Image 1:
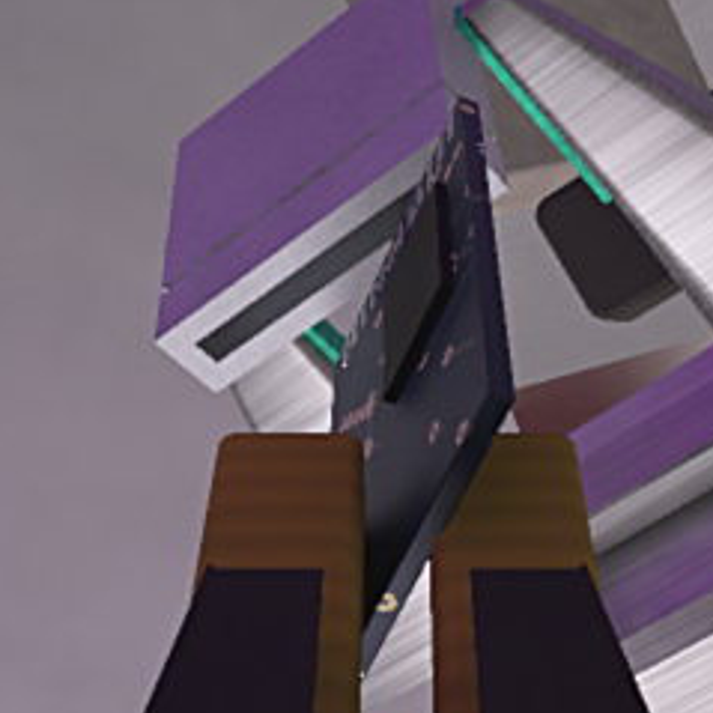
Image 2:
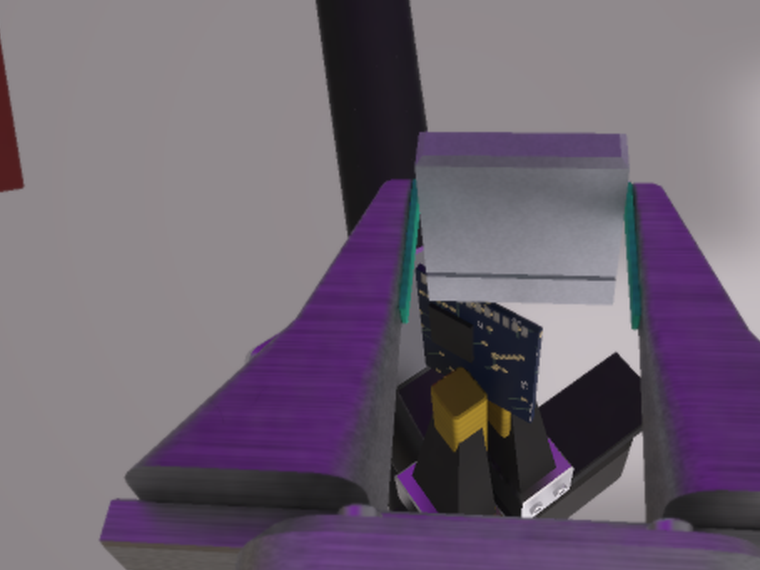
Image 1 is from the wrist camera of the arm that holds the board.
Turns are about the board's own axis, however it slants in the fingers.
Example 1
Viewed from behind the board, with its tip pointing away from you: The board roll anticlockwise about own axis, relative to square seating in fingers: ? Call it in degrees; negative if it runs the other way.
-22
